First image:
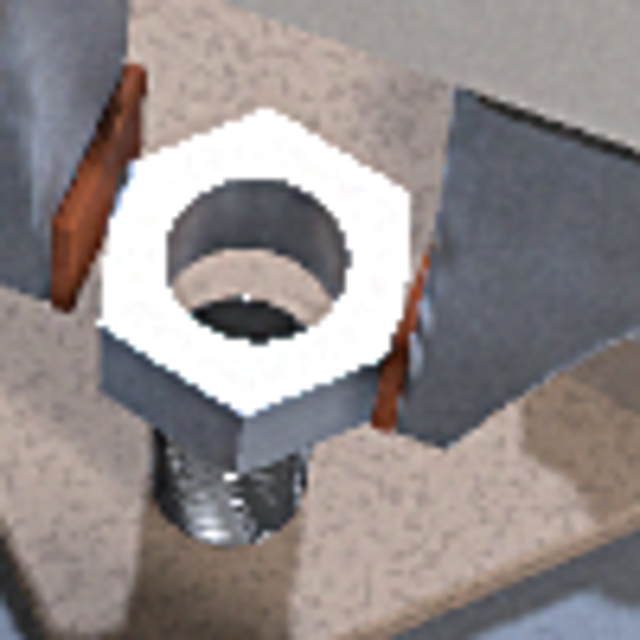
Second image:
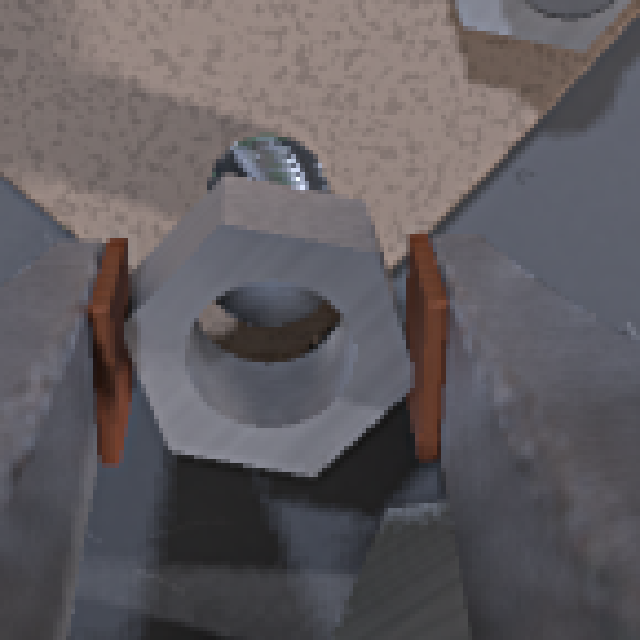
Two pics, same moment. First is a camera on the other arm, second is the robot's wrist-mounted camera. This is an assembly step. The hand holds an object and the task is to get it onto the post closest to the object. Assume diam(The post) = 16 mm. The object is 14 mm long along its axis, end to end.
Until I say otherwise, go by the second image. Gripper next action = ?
It's lined up and straight, so push it straight on.
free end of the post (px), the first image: (241, 368)
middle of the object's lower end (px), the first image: (246, 330)
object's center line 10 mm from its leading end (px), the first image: (253, 278)
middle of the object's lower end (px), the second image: (269, 296)
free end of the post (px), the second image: (269, 267)
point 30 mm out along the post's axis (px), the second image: (270, 404)
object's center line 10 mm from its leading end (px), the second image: (270, 339)
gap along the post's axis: 7.6 mm
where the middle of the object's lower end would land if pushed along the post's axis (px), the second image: (269, 266)
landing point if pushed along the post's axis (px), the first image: (242, 367)
